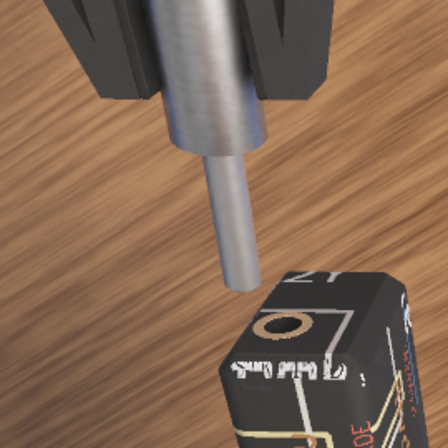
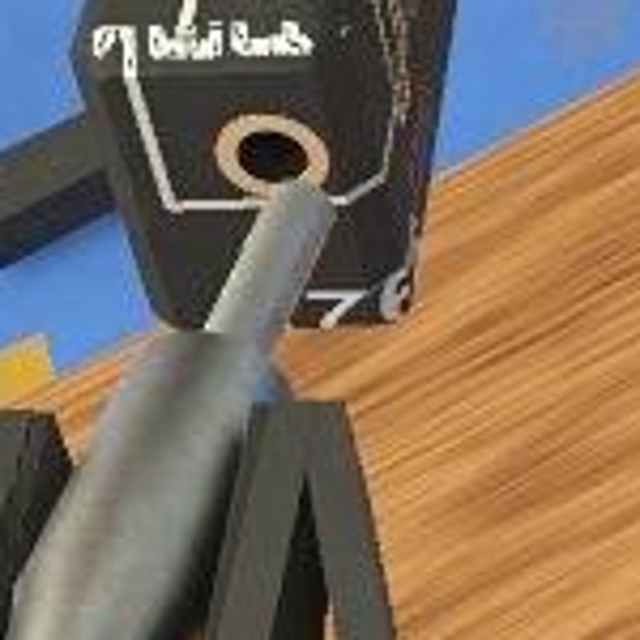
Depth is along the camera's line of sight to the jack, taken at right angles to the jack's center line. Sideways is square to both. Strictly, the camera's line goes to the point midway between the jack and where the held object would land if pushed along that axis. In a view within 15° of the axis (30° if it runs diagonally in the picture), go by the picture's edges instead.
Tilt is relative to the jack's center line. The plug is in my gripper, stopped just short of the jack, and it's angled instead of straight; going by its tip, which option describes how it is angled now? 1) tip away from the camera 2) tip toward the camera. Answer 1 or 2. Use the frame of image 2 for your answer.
1
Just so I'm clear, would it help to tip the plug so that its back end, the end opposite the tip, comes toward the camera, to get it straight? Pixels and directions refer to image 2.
No
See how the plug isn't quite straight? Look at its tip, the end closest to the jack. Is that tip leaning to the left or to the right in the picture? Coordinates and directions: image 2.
Right
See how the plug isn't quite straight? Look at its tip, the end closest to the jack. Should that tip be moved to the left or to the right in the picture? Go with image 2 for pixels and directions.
Left
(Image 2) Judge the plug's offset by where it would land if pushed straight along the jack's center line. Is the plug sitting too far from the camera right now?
No
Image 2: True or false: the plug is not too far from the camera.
True
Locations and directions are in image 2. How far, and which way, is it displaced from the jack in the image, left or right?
2.4 mm right
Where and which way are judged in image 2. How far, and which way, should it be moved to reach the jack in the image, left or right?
2.4 mm left
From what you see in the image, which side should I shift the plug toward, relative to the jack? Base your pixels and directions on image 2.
The left
